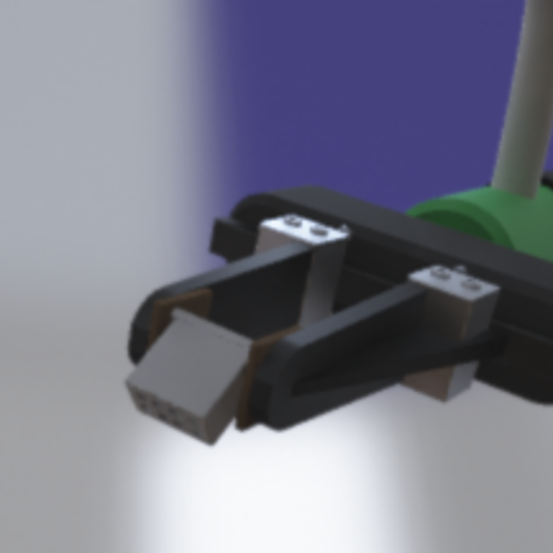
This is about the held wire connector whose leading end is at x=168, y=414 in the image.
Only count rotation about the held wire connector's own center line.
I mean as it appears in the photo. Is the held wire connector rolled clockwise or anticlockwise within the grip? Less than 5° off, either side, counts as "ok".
ok

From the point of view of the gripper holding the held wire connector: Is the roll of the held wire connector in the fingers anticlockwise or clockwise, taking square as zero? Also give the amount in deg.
1° anticlockwise

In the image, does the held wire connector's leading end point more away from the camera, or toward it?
Toward
